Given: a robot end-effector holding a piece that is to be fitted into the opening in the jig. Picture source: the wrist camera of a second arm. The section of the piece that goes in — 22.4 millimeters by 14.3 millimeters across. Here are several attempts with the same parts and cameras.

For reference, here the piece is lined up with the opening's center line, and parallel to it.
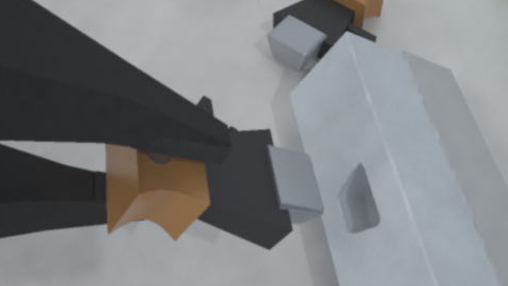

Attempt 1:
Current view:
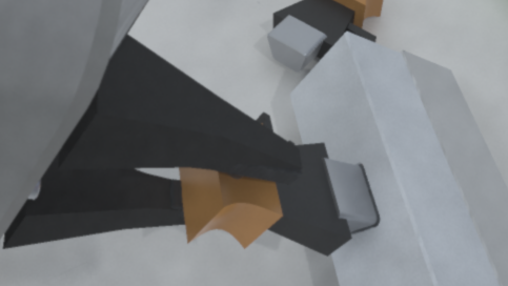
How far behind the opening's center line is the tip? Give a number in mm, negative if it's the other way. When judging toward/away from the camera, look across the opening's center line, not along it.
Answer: -0.3
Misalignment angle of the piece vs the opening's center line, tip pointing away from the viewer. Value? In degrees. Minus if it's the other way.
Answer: 0
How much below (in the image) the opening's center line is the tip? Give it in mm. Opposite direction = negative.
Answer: 0.1
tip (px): (355, 202)

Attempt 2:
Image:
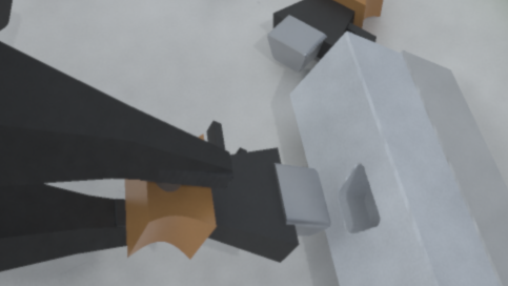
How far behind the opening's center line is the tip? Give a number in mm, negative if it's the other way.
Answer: 5.8
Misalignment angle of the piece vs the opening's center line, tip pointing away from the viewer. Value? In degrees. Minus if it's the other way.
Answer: -5
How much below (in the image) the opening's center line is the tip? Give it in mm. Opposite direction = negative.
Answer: 3.6
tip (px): (313, 206)

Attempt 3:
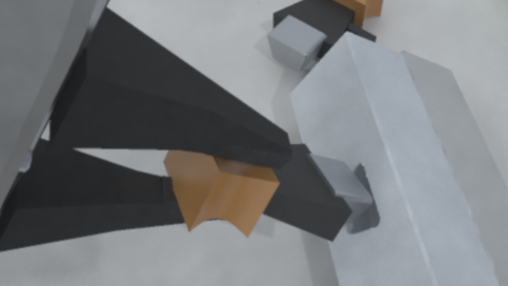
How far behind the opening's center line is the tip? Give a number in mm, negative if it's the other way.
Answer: 1.4
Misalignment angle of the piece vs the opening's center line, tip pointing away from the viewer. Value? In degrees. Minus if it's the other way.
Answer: 0
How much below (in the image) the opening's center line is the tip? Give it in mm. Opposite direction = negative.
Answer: -1.8
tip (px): (348, 195)
